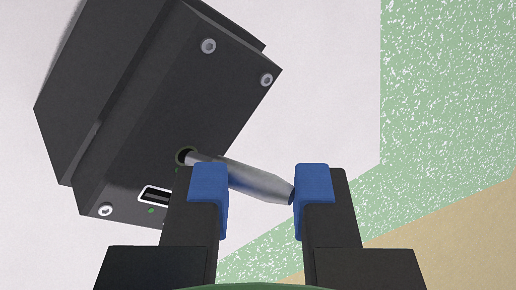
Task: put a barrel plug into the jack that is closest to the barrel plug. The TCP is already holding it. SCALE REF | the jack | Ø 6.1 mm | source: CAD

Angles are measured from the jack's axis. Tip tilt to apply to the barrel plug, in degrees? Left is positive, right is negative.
-31°
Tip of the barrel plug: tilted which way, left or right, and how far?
31° to the left
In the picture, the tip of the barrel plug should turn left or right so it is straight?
right
